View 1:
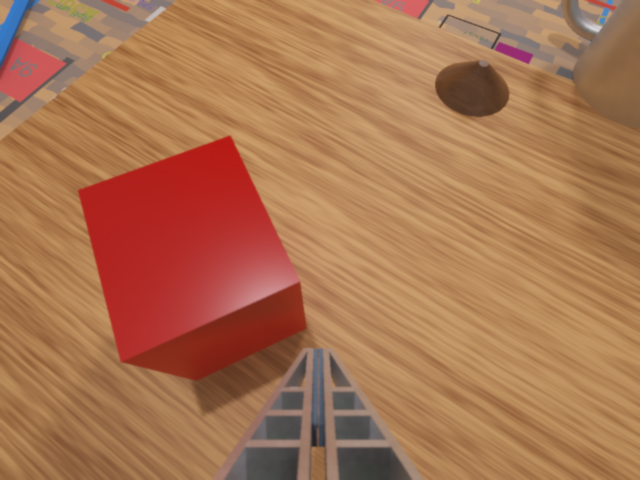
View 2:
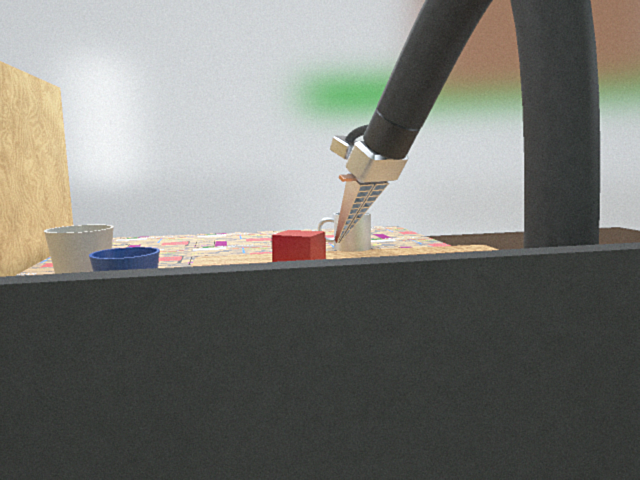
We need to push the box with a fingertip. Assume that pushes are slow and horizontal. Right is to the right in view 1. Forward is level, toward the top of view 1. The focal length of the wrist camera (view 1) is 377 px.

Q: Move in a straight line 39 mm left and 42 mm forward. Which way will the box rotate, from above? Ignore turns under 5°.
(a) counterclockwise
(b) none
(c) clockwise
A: a

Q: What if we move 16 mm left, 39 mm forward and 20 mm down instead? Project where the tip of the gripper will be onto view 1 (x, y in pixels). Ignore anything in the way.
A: (281, 269)

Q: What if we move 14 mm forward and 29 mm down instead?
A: (318, 331)

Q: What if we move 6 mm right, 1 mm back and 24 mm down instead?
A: (334, 366)

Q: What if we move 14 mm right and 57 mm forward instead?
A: (351, 212)

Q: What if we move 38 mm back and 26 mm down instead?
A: (317, 473)

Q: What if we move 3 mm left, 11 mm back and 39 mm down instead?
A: (310, 395)

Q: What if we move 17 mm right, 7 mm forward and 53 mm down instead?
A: (353, 356)

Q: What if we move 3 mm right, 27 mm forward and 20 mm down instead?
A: (325, 297)
